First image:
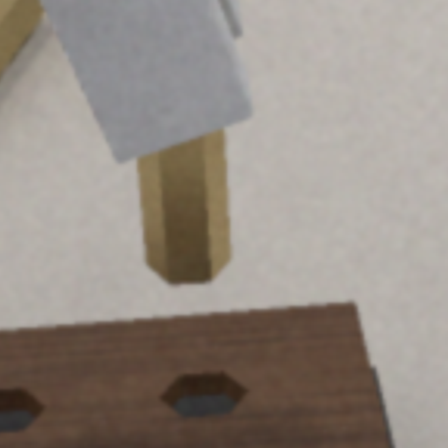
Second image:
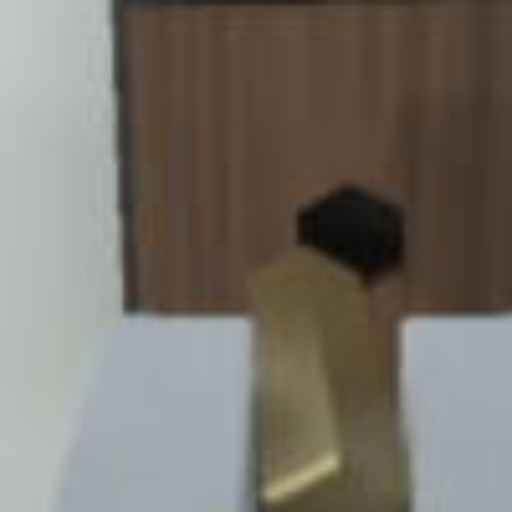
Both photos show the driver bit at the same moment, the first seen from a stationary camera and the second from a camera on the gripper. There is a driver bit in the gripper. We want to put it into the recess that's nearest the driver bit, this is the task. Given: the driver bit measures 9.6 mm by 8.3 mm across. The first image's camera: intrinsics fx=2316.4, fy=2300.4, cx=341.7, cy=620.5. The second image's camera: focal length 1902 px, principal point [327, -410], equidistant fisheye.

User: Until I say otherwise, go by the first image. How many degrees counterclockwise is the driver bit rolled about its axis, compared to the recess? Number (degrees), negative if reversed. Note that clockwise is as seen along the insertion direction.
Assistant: -1
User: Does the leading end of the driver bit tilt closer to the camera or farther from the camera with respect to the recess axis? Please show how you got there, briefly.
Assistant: If it were straight, the driver bit would be seen about 60° from end-on
It's seen about 56° from end-on
Its rear end leans 60 - 56 = 4° closer to the camera, so its leading end points farther from the camera
Final answer: Farther
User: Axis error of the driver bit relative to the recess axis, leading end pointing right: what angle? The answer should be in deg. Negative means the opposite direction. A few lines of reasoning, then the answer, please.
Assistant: Leading end at [189, 266]
10 mm back along its center line: [183, 189]
If it were straight, that would be at [183, 186]
The difference has a component of 0.2 px right
At about 9.25 px/mm, that's 0.2 / 9.25 = 0.0 mm
Its rear end leans asin(0.0 / 10) = 0° that way
Final answer: 0
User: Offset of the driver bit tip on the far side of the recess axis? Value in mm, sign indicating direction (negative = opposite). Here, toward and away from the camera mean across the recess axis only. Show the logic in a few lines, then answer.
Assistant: The first image: leading end at [189, 266], recess at [203, 394]
The second image: leading end at [302, 302], recess at [350, 241]
Let g be the gap along the axis, d the offset away from the first image's camera, and s the offset to the right in the first image
s ≈ -0.6 mm
In the first image it looks 14.4 mm out along the axis: 0.83 g + 0.55 d = 14.4
In the second image it looks -3.7 mm across the axis (right is positive): -1.0 d + 0.02 s = -3.7
Solving: g = 14.9 mm, d = 3.7 mm
Final answer: 3.7
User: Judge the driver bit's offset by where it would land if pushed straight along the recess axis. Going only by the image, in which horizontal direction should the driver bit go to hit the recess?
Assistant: Rightward
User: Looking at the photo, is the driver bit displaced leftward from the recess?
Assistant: Yes
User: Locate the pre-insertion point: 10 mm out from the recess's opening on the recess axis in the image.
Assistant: [198, 319]
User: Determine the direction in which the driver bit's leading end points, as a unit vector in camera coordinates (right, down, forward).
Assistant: [0.01, 0.73, 0.68]
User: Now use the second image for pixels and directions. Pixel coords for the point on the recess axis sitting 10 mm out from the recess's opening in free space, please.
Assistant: [350, 276]
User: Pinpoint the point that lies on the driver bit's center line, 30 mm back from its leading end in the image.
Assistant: [325, 452]
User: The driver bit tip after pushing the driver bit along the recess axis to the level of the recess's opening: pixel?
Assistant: [306, 247]
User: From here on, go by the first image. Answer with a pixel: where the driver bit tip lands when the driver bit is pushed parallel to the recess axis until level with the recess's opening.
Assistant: [197, 377]
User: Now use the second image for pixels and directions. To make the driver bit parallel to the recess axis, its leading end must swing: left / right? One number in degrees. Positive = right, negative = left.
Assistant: 4
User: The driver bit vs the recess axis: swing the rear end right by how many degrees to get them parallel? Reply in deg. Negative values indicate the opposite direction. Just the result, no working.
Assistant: -4
